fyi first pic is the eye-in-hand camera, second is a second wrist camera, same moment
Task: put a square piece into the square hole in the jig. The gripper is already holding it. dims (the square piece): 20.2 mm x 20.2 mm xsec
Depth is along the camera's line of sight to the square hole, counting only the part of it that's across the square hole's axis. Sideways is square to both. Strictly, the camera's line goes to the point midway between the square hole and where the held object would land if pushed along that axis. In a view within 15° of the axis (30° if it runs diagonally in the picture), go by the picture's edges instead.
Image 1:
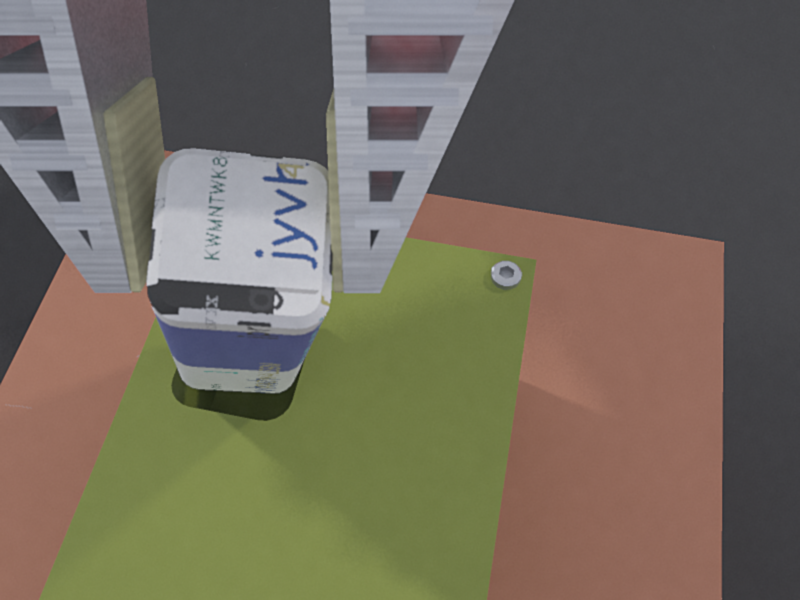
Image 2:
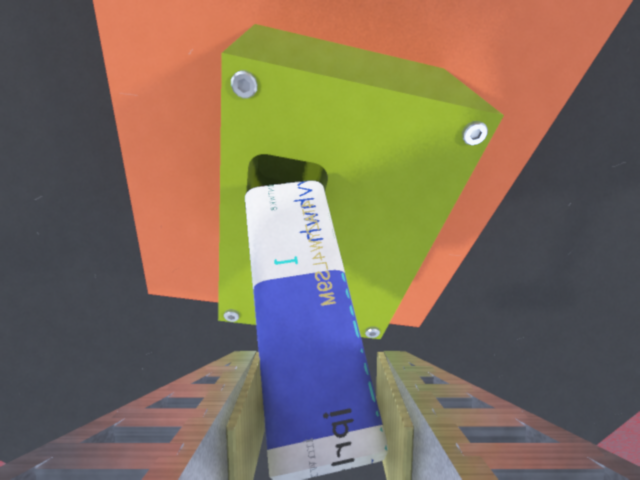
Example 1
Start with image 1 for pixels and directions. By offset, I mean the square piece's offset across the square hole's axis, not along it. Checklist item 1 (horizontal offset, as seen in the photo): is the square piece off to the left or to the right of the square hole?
Right
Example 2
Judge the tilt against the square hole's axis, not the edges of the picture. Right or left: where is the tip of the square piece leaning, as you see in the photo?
left
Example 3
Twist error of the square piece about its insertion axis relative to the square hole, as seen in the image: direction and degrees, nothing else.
counterclockwise 11.6°
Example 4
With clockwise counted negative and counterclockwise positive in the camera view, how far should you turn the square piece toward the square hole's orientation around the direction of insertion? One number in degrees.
-11.6°
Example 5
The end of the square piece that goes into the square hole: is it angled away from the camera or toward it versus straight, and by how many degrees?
Away from the camera, 20.9°
